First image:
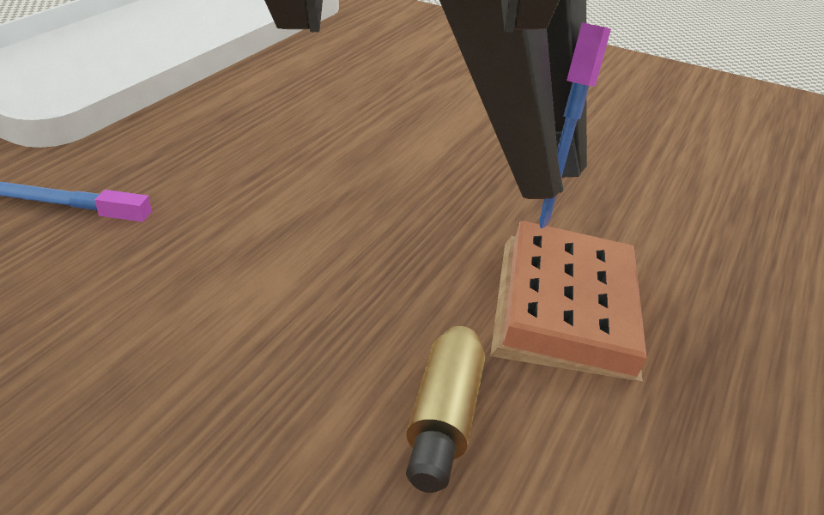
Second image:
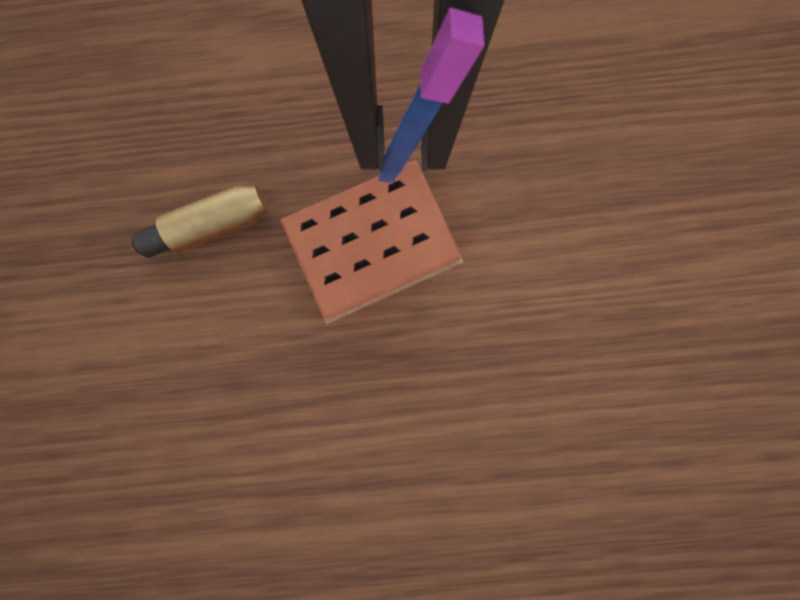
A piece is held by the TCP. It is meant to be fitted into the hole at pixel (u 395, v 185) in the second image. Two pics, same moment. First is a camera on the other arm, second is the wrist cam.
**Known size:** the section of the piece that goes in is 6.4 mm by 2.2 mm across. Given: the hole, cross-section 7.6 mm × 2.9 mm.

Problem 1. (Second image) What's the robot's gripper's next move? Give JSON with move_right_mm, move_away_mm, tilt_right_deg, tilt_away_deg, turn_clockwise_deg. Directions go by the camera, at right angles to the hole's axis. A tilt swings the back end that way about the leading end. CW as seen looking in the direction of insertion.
{"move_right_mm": 4.2, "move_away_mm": 1.0, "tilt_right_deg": -18, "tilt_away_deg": -7, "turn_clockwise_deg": -24}
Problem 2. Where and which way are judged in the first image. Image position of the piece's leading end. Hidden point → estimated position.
[542, 227]
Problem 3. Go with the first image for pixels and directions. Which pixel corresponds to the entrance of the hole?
[537, 240]
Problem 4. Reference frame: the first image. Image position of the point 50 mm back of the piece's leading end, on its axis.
[580, 86]
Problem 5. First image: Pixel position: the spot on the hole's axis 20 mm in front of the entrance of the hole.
[551, 196]
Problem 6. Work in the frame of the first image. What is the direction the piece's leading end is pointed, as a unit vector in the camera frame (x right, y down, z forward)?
[-0.19, 0.93, 0.33]
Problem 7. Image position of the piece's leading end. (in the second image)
[384, 181]
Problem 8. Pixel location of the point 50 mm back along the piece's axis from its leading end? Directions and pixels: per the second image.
[432, 90]
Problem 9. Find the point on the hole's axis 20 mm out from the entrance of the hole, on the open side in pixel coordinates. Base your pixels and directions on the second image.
[394, 166]
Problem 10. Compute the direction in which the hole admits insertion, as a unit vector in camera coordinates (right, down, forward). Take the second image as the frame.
[0.00, 0.07, 1.00]
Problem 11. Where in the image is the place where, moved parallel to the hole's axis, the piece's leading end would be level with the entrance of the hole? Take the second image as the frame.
[385, 189]
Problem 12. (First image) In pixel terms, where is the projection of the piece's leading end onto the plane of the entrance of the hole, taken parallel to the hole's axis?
[535, 247]
